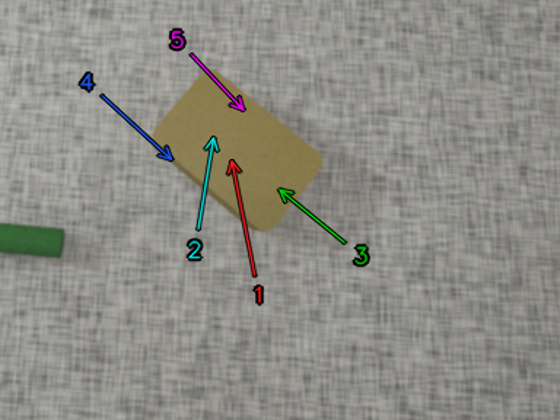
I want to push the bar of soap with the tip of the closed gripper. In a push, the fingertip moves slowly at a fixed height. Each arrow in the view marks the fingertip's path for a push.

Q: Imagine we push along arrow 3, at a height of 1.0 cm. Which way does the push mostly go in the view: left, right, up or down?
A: left

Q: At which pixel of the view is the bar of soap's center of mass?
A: (233, 150)

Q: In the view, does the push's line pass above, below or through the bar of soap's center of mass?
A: Through it

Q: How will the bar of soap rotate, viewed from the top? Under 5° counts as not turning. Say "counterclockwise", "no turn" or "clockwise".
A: no turn
